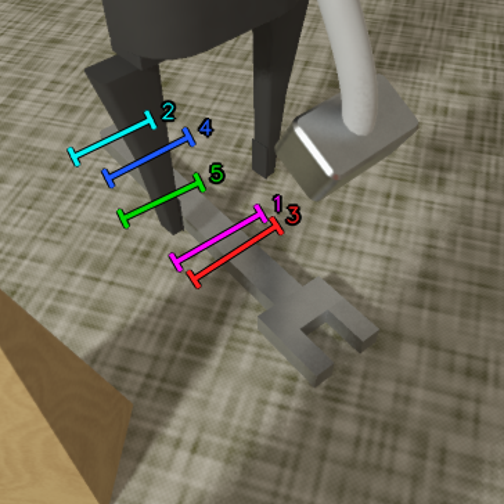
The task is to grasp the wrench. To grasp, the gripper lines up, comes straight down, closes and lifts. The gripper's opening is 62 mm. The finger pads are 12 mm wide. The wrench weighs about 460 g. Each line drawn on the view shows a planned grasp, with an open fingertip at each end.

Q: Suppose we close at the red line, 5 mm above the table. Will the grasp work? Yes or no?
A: Yes
